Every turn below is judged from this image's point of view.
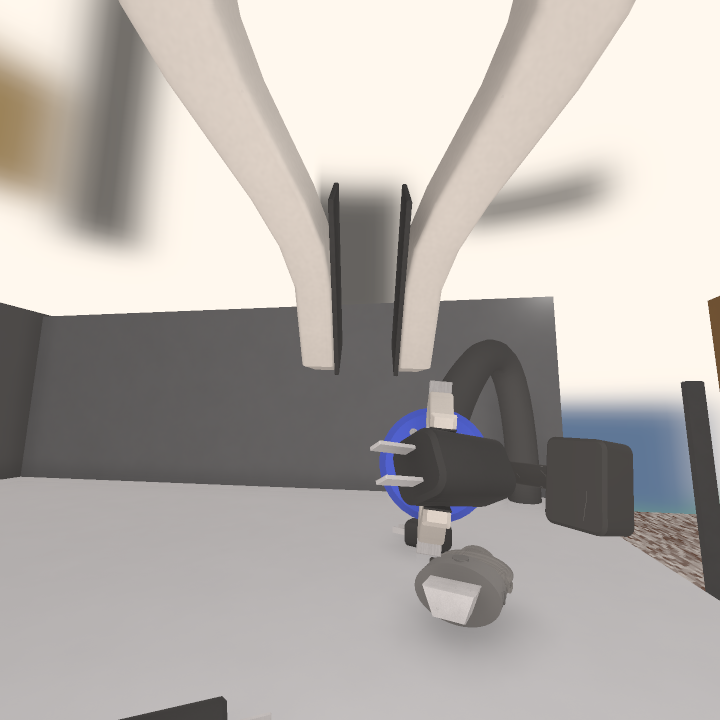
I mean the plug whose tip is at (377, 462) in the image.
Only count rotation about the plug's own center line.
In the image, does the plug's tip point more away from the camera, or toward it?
toward

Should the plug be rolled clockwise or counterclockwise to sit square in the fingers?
clockwise
